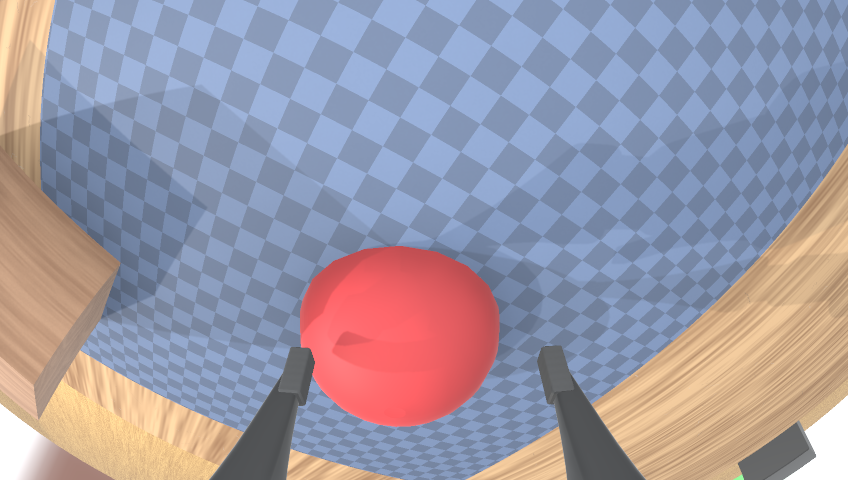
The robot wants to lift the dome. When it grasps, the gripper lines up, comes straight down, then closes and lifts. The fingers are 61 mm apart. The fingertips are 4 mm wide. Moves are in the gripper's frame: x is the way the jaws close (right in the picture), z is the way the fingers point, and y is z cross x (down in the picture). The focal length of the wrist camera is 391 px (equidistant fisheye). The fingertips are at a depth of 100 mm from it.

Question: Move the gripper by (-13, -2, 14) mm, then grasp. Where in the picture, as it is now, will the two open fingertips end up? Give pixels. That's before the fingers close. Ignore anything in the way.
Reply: (280, 310) and (486, 311)

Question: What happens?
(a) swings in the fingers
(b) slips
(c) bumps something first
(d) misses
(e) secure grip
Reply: b

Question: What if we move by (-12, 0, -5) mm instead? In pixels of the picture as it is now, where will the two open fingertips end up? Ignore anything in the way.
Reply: (268, 366) and (498, 370)
